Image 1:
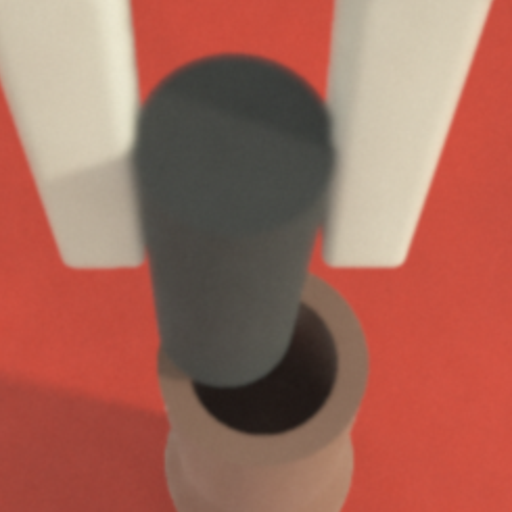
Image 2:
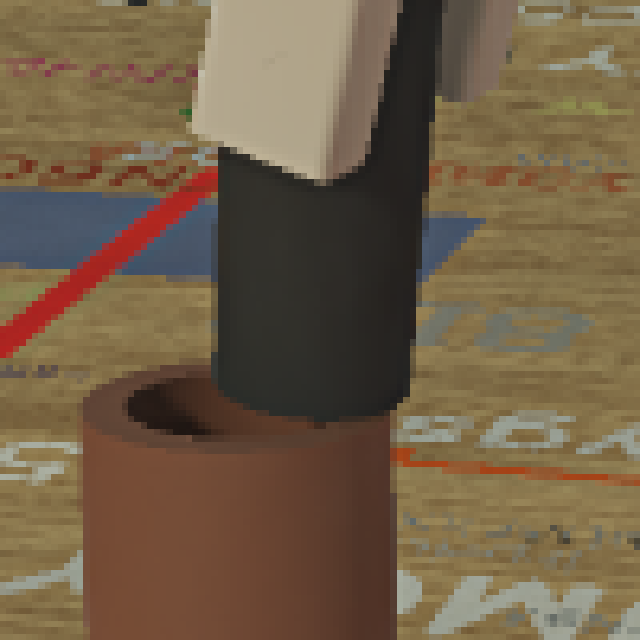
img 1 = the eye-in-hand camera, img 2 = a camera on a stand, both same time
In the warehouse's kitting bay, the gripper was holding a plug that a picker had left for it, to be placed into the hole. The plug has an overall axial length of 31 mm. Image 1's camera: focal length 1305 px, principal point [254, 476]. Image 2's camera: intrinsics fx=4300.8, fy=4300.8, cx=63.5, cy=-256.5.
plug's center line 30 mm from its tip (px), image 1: [235, 151]
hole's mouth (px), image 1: [262, 362]
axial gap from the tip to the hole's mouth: 0.8 mm
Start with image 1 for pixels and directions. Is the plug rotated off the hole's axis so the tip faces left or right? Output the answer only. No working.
left
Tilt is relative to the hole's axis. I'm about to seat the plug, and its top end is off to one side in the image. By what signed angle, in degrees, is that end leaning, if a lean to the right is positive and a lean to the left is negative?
2.5°
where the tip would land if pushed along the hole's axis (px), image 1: [224, 325]
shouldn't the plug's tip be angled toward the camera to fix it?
no
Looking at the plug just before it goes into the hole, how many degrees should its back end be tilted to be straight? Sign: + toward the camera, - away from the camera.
+5.7°
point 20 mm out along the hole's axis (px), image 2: [228, 74]
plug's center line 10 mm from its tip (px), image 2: [320, 224]
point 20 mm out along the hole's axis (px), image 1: [265, 293]
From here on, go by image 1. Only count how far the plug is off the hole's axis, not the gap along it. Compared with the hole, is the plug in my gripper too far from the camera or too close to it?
It's too far from the camera.
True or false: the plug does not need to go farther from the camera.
True
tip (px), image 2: [311, 383]
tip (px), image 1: [224, 323]
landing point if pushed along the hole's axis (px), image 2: [311, 395]
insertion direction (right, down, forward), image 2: [0.03, 0.99, 0.15]
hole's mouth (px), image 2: [235, 404]
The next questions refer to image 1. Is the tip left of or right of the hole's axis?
left
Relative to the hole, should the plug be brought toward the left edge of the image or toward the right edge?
It should be brought toward the right edge.
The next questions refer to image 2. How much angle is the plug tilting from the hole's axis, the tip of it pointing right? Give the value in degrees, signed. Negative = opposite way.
-4.0
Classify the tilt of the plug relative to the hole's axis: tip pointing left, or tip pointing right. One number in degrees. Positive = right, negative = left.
-4.0
